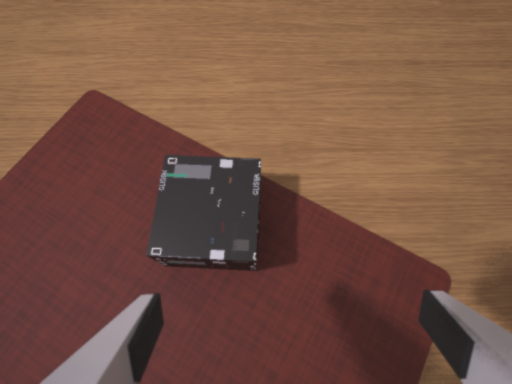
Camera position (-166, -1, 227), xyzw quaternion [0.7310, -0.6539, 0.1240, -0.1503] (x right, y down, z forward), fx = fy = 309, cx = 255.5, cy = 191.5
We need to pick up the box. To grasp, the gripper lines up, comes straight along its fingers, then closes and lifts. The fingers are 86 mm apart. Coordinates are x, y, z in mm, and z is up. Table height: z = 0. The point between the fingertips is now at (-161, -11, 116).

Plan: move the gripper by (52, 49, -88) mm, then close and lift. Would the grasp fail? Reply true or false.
false

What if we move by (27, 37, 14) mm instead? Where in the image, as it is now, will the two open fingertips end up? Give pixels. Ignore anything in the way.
(60, 208) and (317, 204)

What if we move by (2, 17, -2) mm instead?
(118, 295) and (365, 292)
